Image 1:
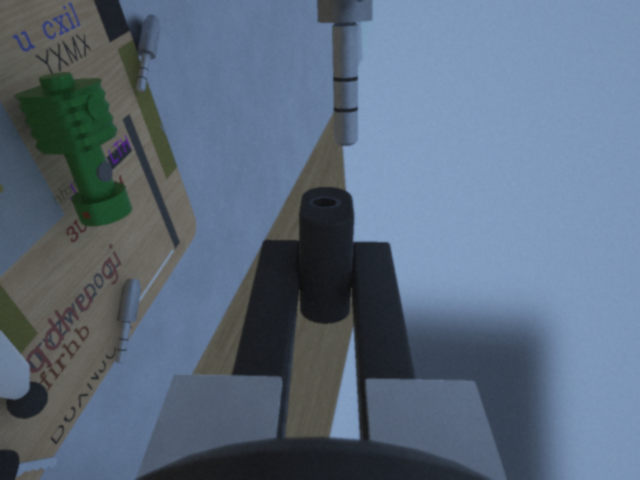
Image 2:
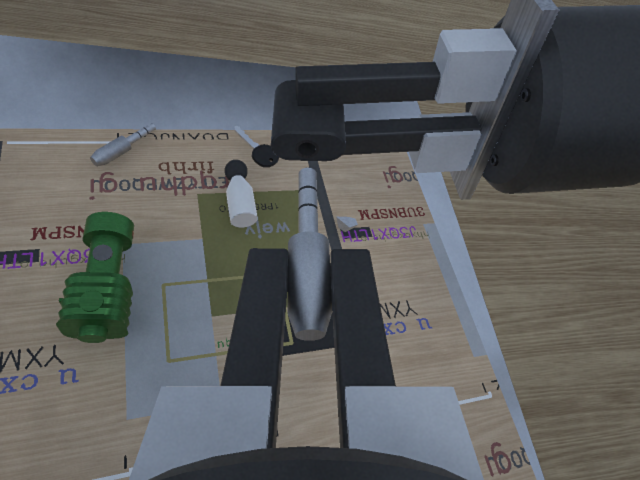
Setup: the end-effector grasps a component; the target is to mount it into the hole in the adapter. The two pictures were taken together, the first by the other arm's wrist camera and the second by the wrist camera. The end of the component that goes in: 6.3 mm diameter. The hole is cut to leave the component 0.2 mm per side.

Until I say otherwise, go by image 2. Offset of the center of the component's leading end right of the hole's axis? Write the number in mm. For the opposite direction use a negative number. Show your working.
Tip at (307, 171), hole at (306, 149)
Gap along the axis ≈ 17.3 mm
Pushed straight in, it lands at (307, 138)
Its miss has a component of 0.9 px right
Scale that way ≈ 2.62 px/mm
Offset = 0.9 / 2.62 = 0.3 mm
Answer: 0.3
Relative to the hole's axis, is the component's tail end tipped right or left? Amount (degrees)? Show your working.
Tip at (307, 171)
50 mm back along its center line: (309, 300)
If it were straight, that would be at (305, 296)
The difference has a component of 3.8 px right
At about 3.41 px/mm, that's 3.8 / 3.41 = 1.1 mm
Its tail end leans asin(1.1 / 50) = 1° that way, so its tip points left
Answer: 1° right
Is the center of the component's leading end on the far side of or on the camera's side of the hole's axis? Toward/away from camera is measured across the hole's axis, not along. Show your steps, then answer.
Image 2: tip at (307, 171), hole at (306, 149)
Image 1: tip at (346, 143), hole at (324, 202)
Let g be the gap along the axis, d the offset away from image 2's camera, and s the offset to the right in image 2
s ≈ 0.3 mm
In image 2 it looks 7.8 mm out along the axis: 0.68 g + 0.73 d = 7.8
In image 1 it looks 5.5 mm across the axis (right is positive): -1.0 d = 5.5
Solving: g = 17.4 mm, d = -5.5 mm
Answer: Camera's side
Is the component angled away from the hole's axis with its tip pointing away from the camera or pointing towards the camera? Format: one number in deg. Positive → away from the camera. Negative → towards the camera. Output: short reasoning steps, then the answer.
Tip at (307, 171)
50 mm back along its center line: (309, 300)
If it were straight, that would be at (305, 296)
The difference has a component of 3.8 px away from the camera
At about 1.63 px/mm, that's 3.8 / 1.63 = 2.3 mm
Its tail end leans asin(2.3 / 50) = 3° that way, so its tip points towards the camera
Answer: -3
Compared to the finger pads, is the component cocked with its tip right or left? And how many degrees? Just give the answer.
1° left
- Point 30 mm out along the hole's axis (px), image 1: (326, 94)
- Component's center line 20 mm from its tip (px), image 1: (345, 65)
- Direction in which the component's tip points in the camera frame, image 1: [0.04, 0.88, 0.47]
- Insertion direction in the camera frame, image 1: [-0.01, 0.89, 0.45]
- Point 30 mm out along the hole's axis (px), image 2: (306, 209)
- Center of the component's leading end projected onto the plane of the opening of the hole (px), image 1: (343, 203)
